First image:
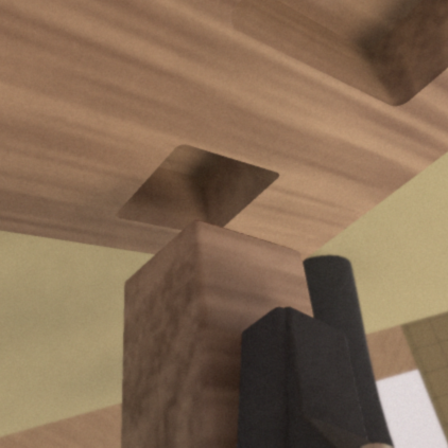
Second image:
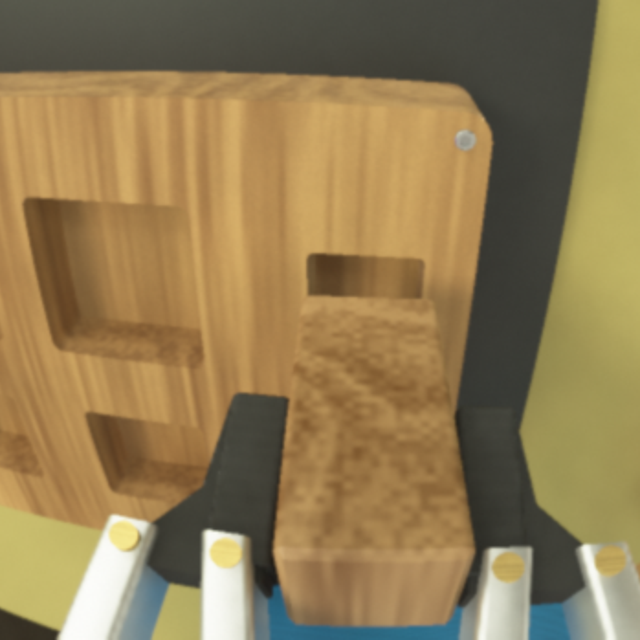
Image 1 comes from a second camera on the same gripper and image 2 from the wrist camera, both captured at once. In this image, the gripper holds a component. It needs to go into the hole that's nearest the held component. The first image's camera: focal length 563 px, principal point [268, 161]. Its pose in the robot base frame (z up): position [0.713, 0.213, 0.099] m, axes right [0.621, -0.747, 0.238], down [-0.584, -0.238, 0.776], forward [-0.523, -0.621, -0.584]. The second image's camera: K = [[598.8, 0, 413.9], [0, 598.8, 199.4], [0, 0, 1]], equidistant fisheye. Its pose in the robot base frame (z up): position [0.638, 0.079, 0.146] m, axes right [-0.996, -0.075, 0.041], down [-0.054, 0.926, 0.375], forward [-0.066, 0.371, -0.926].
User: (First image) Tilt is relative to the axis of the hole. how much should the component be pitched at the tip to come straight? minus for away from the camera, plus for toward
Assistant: +2°
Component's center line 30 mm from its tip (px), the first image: [226, 429]
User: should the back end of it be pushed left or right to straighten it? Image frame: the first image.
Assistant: right
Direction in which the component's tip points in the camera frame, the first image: [-0.14, -0.77, 0.62]
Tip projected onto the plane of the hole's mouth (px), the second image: [368, 303]
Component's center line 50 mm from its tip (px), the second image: [371, 574]
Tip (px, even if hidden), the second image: [367, 343]
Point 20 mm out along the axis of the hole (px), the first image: [216, 282]
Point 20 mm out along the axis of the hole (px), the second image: [360, 361]
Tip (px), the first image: [212, 263]
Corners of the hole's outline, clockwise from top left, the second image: [306, 252], [425, 258], [416, 354], [307, 349]
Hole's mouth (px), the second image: [364, 306]
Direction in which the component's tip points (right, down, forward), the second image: [-0.07, -0.47, 0.88]
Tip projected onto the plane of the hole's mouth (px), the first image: [199, 198]
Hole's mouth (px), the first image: [198, 195]
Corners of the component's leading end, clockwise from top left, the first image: [130, 277], [196, 218], [293, 249], [225, 298]
